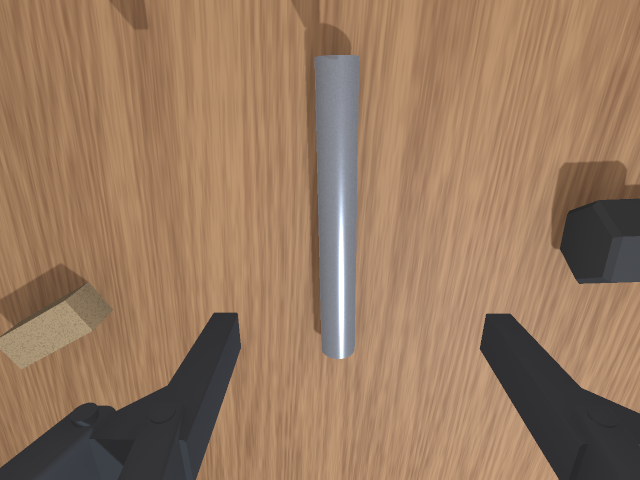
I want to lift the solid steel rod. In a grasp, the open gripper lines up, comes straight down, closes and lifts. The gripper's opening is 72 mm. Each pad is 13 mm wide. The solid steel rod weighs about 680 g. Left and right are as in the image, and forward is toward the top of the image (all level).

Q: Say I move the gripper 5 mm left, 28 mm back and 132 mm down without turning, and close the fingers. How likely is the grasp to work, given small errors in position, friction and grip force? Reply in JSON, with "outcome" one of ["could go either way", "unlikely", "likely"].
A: {"outcome": "could go either way"}
